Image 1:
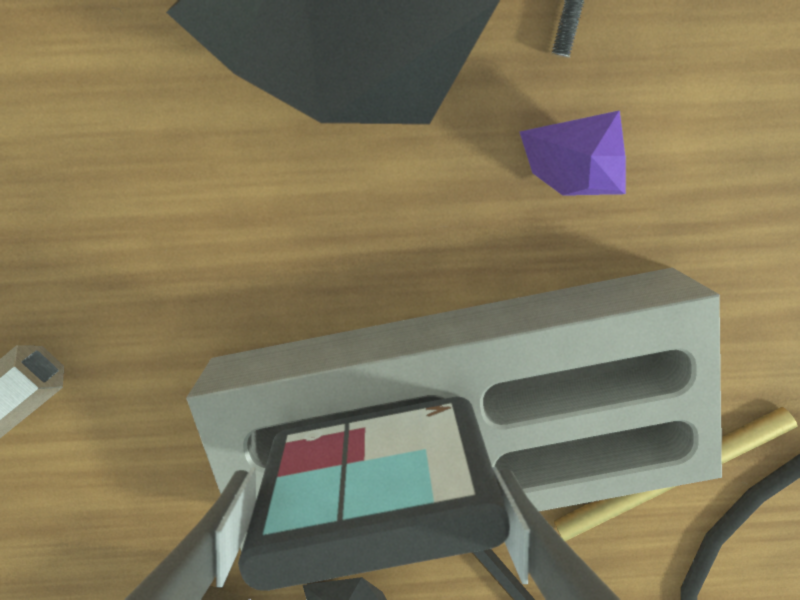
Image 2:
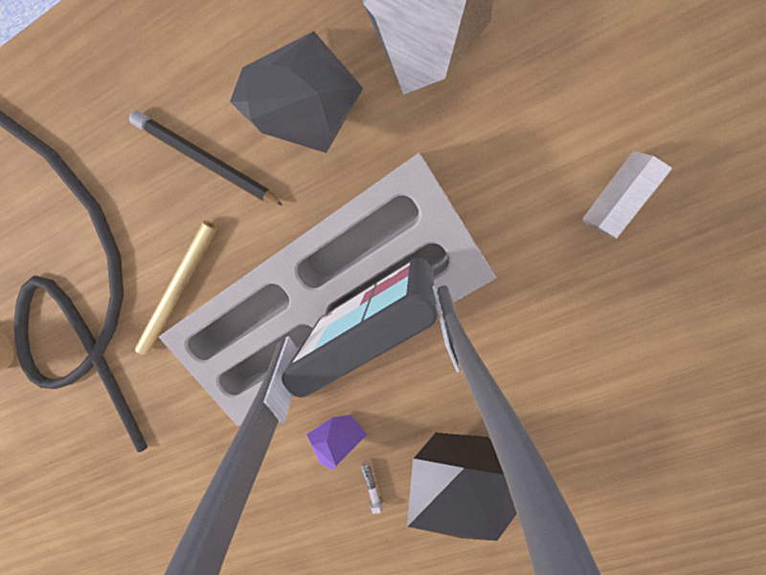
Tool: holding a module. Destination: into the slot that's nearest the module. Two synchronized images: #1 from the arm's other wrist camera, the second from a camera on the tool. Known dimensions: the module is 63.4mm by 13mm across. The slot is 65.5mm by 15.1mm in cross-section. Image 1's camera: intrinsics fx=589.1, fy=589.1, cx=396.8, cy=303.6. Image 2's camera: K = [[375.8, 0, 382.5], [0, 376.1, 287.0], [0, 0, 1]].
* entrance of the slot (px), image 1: (349,435)
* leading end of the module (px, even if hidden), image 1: (373,428)
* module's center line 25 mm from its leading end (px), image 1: (373,477)
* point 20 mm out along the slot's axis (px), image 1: (346,473)
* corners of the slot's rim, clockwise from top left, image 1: (241,433), (447,394), (455,436), (254,474)
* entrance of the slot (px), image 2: (386,288)
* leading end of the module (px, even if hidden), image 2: (373,298)
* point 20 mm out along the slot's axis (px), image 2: (382,303)
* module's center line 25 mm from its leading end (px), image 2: (365,319)
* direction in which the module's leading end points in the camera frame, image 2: [0.10, -0.31, 0.94]
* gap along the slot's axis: 0 mm
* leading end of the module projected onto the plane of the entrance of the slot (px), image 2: (373,298)
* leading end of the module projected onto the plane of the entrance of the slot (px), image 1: (373,428)
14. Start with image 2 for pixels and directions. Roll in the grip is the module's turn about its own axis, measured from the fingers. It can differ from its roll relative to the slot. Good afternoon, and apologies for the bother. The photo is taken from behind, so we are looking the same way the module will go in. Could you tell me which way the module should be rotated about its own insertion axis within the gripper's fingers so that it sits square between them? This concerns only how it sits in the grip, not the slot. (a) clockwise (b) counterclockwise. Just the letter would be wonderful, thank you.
a
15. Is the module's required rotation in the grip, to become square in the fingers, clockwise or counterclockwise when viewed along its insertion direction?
Clockwise
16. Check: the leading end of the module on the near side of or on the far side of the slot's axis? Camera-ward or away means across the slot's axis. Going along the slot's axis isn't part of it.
far side
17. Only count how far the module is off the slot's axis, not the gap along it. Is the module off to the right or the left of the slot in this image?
The left
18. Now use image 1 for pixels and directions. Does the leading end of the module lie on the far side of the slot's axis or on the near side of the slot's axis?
near side
